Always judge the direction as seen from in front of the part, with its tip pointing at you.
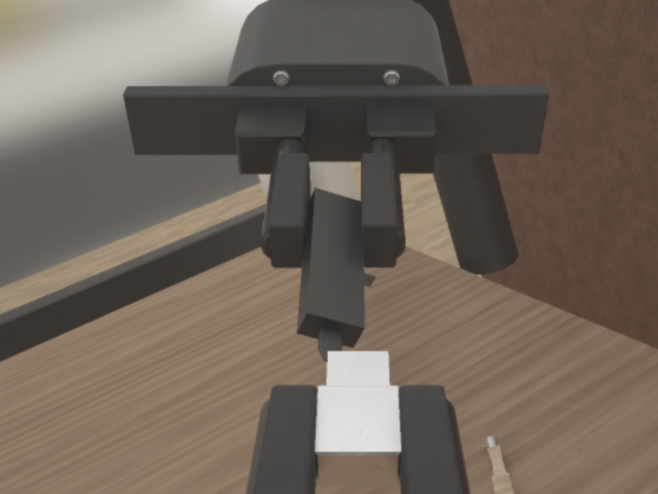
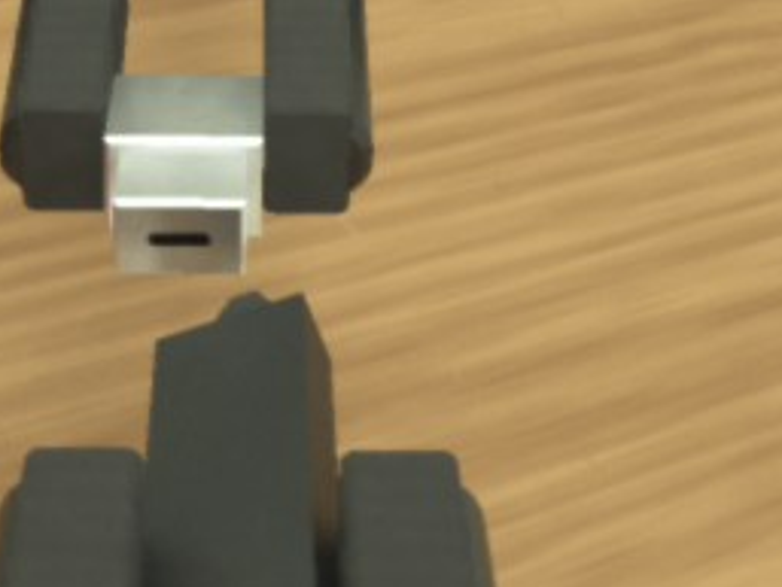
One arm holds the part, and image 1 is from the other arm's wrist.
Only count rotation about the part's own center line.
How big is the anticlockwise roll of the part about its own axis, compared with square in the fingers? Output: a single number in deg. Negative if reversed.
-21

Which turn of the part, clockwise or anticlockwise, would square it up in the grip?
Anticlockwise
